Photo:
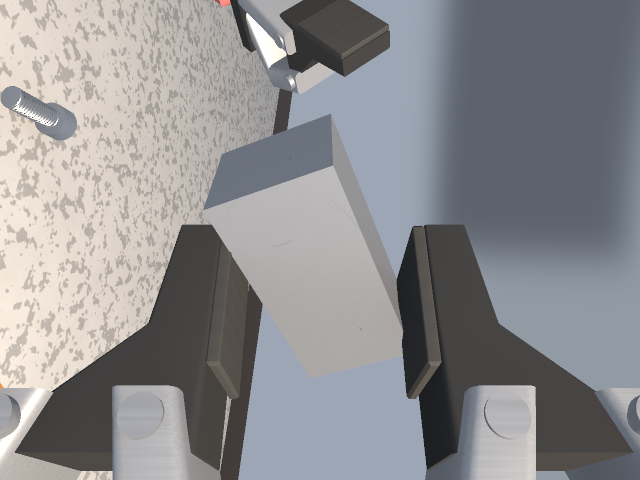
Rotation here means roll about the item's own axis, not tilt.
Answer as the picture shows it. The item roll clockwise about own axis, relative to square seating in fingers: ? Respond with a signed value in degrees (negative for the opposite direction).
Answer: -21
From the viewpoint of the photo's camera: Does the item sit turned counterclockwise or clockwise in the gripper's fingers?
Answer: Counterclockwise
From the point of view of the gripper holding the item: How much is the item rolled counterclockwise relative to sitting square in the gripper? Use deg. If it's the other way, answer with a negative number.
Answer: +21
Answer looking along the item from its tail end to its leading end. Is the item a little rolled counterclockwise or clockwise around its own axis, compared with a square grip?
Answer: Counterclockwise
